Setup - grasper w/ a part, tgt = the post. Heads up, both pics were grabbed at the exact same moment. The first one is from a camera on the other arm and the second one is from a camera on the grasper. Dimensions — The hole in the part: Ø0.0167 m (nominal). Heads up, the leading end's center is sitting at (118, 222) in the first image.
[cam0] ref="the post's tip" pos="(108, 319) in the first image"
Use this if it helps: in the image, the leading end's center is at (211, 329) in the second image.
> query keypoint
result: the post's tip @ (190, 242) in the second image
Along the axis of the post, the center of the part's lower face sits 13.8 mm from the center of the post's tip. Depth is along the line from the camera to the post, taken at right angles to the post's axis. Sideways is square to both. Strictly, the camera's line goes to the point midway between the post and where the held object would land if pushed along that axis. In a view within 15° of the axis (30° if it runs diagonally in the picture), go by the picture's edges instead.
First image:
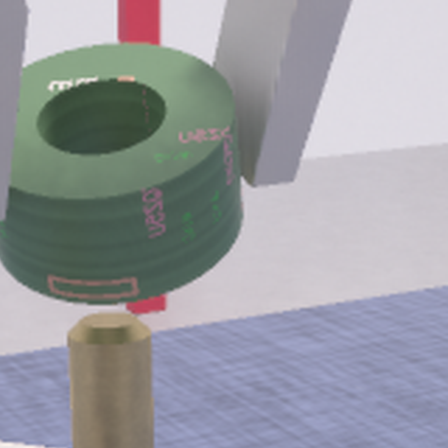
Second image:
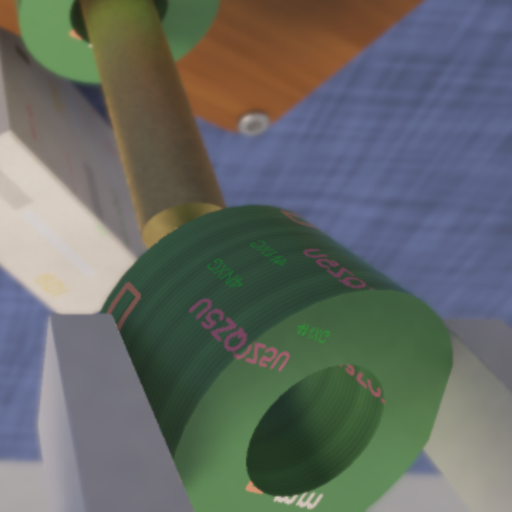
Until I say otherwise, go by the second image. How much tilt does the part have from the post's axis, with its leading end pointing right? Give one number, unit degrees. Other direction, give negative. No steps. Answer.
-24
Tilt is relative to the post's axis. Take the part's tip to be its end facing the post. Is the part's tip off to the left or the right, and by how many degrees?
The left, 24°
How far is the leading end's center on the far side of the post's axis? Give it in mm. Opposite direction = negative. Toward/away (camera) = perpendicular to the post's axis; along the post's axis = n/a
-2
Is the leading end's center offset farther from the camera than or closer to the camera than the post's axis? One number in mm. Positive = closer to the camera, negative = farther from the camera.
2
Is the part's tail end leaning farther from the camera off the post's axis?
no
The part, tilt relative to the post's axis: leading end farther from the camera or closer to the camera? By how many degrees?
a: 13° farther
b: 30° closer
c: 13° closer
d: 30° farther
a
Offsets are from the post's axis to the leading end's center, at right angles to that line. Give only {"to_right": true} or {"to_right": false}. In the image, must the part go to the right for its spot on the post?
{"to_right": true}
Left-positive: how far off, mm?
1 mm
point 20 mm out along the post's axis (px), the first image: (103, 177)
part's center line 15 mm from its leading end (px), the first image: (103, 131)
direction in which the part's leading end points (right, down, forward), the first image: [0.11, 0.70, 0.70]
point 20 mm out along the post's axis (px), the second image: (233, 383)
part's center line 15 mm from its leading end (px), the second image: (300, 416)
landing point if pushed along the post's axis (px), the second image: (183, 236)
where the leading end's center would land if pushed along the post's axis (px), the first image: (121, 320)
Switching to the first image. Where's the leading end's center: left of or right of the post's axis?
right
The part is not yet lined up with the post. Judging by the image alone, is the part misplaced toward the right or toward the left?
Toward the right
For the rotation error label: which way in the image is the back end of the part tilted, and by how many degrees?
Left, 6°
